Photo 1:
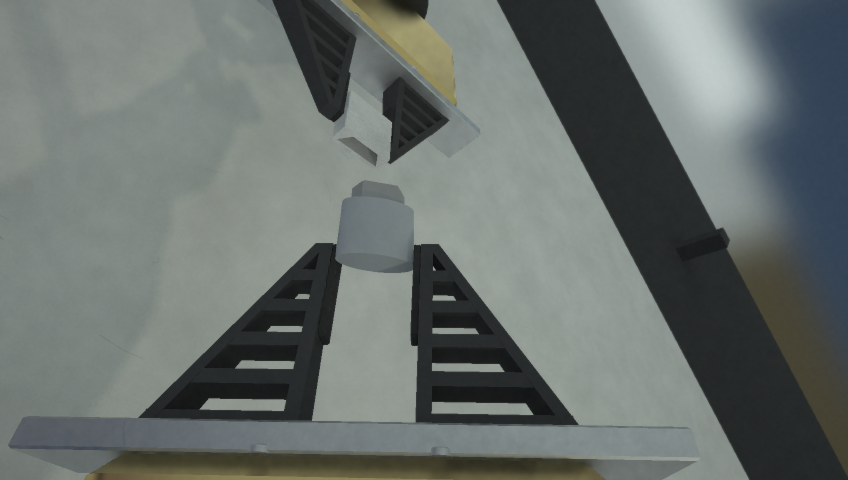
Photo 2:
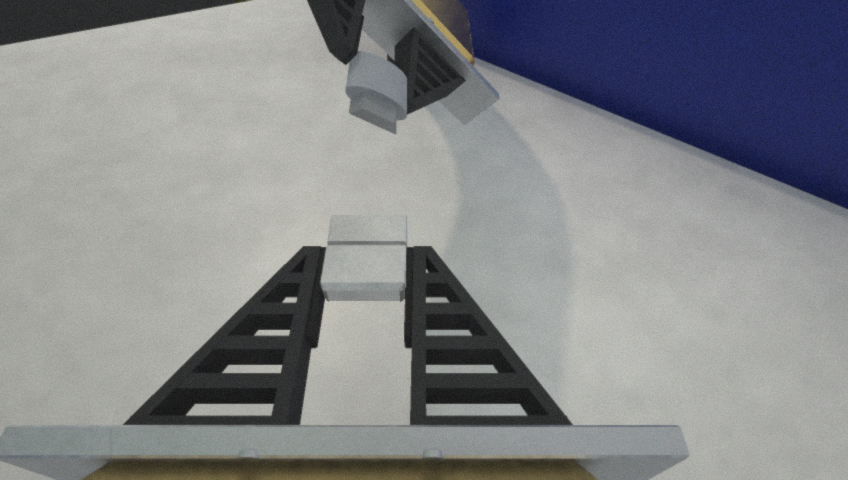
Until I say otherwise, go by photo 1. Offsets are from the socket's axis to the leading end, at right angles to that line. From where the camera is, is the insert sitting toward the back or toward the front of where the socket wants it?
front
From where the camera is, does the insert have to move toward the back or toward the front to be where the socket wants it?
back
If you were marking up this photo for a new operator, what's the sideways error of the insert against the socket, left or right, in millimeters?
Right, 7 mm
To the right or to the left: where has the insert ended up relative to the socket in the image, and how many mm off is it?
To the right, 7 mm
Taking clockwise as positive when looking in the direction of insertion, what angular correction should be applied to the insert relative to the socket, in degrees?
31°
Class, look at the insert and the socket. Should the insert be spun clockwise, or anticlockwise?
clockwise
